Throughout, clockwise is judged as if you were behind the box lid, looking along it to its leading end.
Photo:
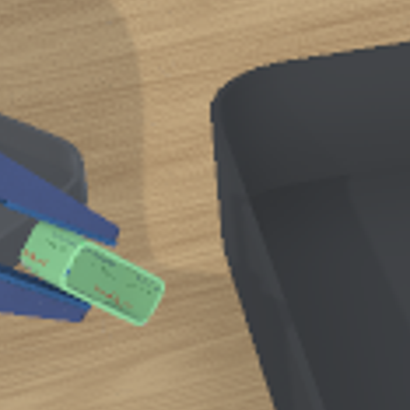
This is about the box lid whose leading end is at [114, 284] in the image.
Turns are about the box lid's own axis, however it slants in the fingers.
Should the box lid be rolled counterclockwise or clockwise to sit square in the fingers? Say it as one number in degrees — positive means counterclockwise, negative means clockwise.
-7.3
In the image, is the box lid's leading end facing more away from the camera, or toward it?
toward
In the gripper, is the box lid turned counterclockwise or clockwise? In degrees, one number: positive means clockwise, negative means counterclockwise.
-7.3
